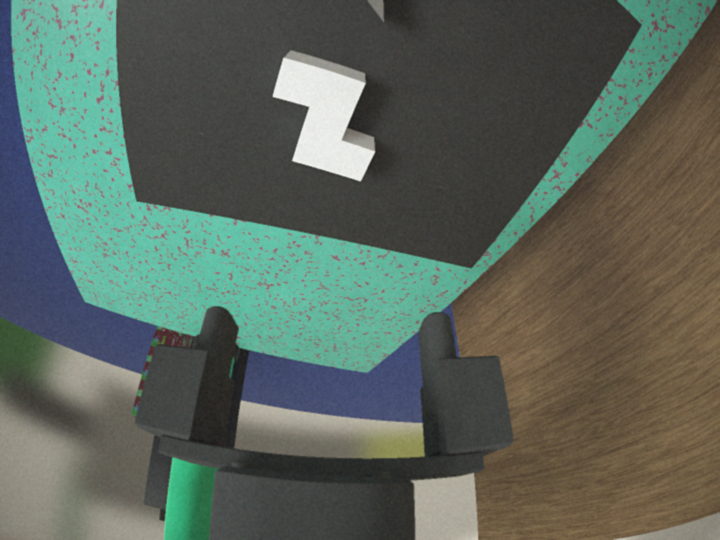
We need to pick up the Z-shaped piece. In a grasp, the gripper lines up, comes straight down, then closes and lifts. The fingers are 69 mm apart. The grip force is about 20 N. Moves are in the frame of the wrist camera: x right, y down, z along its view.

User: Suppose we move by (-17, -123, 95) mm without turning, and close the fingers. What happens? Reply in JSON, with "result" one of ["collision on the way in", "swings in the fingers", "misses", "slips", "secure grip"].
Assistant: {"result": "misses"}
